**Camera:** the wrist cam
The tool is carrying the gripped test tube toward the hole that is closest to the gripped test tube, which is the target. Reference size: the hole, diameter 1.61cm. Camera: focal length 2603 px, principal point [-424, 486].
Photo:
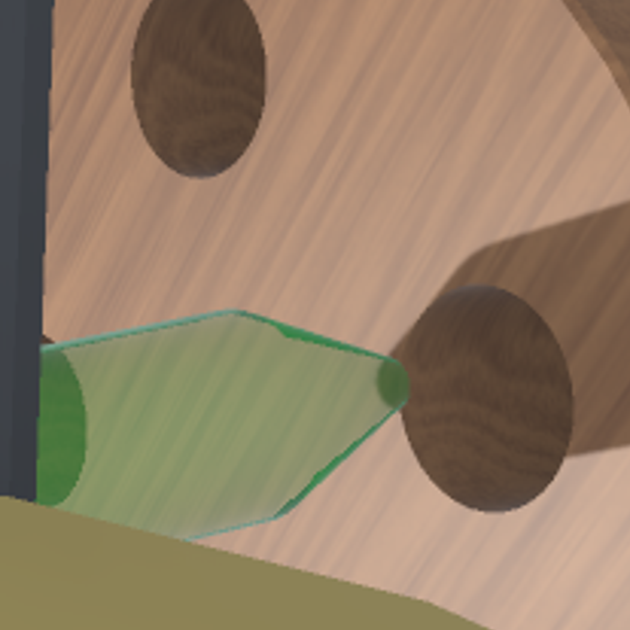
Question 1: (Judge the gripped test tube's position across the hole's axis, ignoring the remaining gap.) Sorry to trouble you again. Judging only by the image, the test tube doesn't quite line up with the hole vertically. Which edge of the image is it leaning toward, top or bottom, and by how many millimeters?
Top, 2.1 mm
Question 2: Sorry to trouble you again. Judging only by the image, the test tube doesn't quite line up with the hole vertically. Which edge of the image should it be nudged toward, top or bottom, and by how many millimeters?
Bottom, 2.1 mm
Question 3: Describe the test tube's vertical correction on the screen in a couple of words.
Move it down
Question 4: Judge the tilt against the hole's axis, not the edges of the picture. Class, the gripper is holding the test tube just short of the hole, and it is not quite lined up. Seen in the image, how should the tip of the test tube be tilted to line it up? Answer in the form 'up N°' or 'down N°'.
down 3°
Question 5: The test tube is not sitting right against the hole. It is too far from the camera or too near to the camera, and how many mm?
Too far from the camera, by 8.3 mm.
